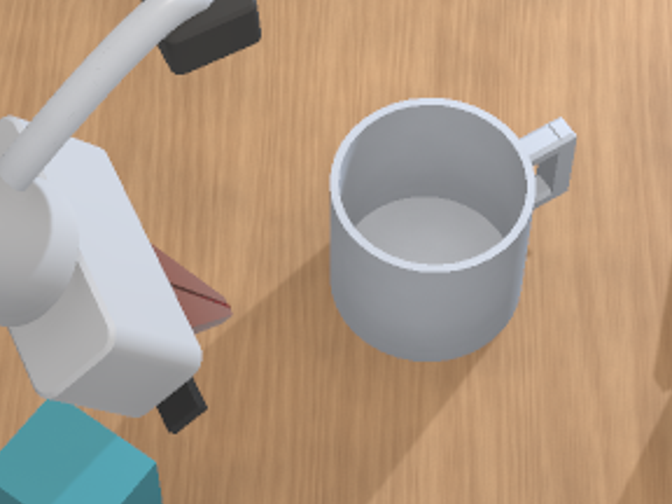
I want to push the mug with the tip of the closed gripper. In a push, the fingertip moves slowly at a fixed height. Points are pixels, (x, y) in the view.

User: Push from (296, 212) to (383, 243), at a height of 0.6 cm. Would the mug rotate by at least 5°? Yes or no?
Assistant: No
